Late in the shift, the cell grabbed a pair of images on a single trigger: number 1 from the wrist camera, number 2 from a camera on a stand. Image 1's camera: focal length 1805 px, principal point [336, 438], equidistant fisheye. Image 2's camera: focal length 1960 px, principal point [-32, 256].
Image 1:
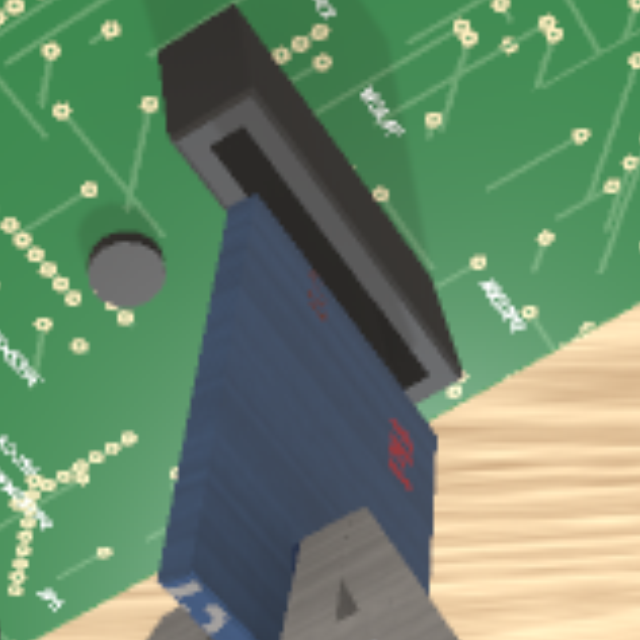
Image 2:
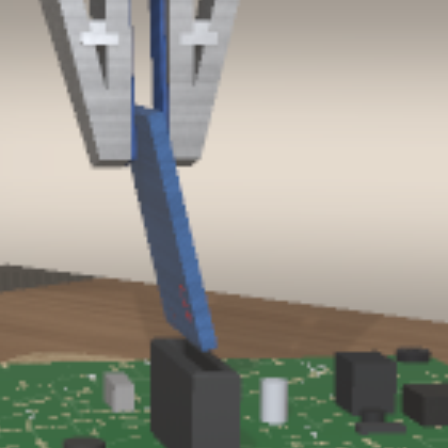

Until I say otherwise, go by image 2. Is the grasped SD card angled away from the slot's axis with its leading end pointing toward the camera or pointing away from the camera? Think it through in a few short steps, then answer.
If it were straight, the grasped SD card would be seen about 80° from end-on
It's seen about 78° from end-on
Its back end leans 80 - 78 = 2° toward the camera, so its leading end points away from the camera
Final answer: Away
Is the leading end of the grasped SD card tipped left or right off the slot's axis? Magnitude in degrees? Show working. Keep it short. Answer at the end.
Leading end at [191, 335]
30 mm back along its center line: [141, 122]
If it were straight, that would be at [194, 115]
The difference has a component of 52.1 px left
At about 7.45 px/mm, that's 52.1 / 7.45 = 7.0 mm
Its back end leans asin(7.0 / 30) = 13° that way, so its leading end points right
Final answer: 13° right
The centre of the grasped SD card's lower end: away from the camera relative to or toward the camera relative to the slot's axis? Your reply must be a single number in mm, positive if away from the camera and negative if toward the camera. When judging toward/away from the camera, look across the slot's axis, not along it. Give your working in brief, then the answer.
Image 2: leading end at [191, 335], slot at [193, 354]
Image 1: leading end at [338, 324], slot at [325, 266]
Let g be the gap along the axis, d the offset away from image 2's camera, and s the offset to the right in image 2
s ≈ -0.4 mm
In image 2 it looks 2.7 mm out along the axis: 0.98 g + 0.18 d = 2.7
In image 1 it looks 4.0 mm out along the axis: 0.54 g - 0.83 d - 0.1 s = 4.0
Solving: g = 3.2 mm, d = -2.7 mm
Final answer: -2.7
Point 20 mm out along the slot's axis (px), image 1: [369, 445]
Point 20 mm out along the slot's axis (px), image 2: [195, 211]
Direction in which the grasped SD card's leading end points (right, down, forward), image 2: [0.24, 0.96, 0.15]
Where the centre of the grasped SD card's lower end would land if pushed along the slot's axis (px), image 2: [190, 357]
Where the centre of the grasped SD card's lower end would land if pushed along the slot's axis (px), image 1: [332, 298]
